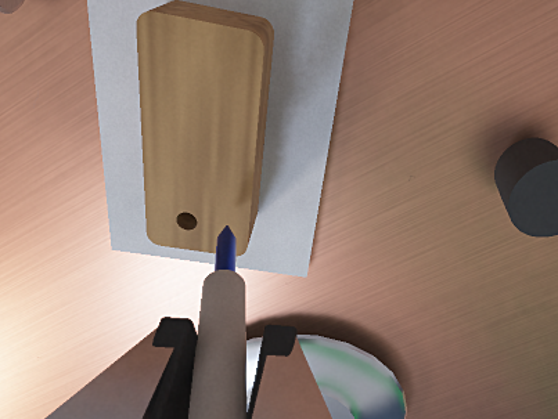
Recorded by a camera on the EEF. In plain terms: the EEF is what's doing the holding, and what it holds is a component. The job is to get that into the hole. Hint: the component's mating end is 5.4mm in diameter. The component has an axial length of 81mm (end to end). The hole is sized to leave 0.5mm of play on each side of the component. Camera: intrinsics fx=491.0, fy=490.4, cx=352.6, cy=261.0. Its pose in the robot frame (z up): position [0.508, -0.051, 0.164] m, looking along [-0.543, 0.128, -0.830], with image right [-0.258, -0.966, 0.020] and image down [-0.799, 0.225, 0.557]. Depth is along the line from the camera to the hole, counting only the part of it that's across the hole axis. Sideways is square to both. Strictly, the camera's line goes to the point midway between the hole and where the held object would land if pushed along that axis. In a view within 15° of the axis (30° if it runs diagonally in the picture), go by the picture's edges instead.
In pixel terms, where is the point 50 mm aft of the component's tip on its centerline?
(221, 340)

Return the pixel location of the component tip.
(227, 226)

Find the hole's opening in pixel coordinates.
(186, 221)

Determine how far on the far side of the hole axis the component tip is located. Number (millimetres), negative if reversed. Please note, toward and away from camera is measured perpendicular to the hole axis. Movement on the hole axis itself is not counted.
-7.8

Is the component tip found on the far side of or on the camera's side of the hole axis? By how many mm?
camera's side, 7.8 mm

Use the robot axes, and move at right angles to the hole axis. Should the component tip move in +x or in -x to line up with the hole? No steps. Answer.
+x

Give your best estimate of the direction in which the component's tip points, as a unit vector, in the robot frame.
[0.06, 0.15, -0.99]

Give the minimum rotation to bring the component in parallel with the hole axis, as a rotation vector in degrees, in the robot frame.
[-9, 3, 0]

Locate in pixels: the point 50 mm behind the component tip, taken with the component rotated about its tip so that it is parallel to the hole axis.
(182, 341)

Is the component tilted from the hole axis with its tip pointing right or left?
left

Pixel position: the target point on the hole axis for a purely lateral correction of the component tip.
(182, 230)

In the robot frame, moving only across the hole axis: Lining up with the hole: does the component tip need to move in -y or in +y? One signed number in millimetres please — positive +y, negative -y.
13.5

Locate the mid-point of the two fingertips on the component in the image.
(235, 347)

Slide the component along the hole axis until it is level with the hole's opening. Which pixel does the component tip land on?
(230, 217)

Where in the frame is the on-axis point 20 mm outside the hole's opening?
(167, 256)
